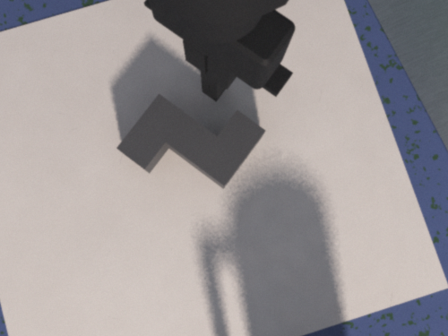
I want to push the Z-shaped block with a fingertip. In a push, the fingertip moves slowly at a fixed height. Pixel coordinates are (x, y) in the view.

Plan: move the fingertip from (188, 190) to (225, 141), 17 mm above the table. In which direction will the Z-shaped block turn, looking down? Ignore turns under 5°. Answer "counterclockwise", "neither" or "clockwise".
counterclockwise
